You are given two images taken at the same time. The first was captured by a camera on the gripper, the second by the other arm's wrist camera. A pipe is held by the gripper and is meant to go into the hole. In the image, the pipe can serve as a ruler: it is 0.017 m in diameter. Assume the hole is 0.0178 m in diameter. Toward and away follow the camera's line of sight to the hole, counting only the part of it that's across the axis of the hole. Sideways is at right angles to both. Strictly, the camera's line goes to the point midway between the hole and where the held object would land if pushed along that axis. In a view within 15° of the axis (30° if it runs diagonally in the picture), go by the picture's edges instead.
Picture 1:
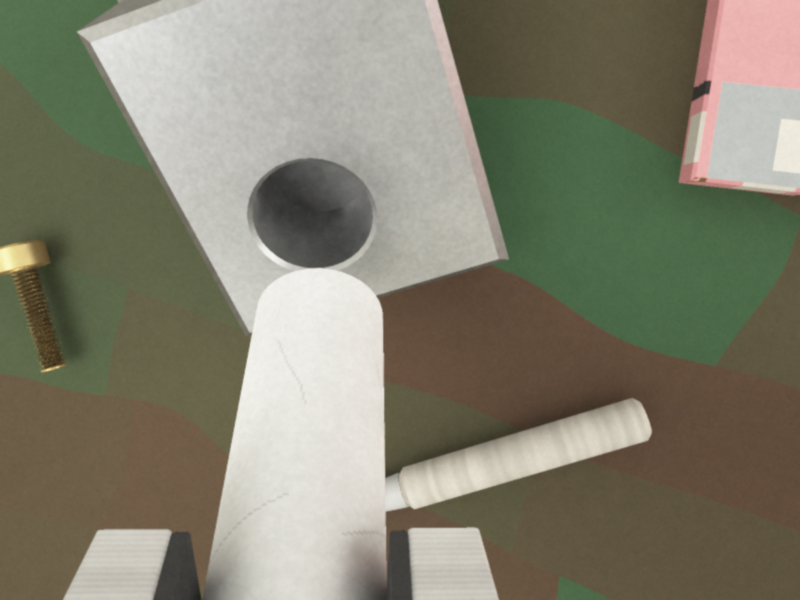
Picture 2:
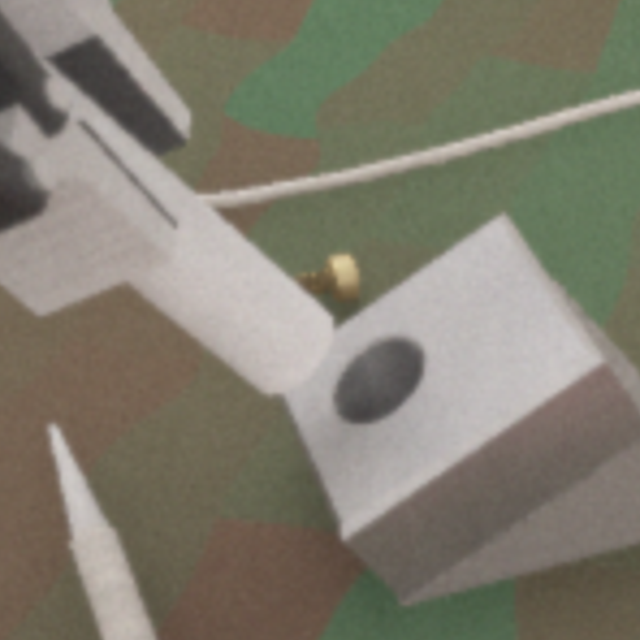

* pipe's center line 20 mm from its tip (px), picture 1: [310, 435]
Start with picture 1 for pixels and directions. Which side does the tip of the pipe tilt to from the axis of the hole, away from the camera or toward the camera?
toward
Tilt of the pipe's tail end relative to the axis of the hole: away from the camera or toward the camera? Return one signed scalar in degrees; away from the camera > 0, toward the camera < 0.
+8
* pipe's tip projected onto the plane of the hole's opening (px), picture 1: [325, 263]
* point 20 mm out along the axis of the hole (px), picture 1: [302, 292]
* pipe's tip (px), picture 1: [320, 317]
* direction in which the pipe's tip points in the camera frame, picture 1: [-0.03, -0.65, 0.76]
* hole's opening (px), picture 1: [312, 219]
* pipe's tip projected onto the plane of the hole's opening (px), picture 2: [338, 401]
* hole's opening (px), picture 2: [376, 379]
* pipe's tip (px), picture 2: [293, 351]
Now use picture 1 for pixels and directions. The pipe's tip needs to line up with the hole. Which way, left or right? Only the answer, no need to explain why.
left
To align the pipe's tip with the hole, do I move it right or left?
left
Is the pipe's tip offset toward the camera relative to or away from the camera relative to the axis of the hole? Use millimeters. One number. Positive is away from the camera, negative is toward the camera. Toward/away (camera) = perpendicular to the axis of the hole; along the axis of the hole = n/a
+7
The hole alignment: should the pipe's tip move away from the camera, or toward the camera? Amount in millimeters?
7 mm toward
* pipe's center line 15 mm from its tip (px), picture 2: [232, 299]
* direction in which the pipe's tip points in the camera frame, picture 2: [0.54, 0.51, 0.66]
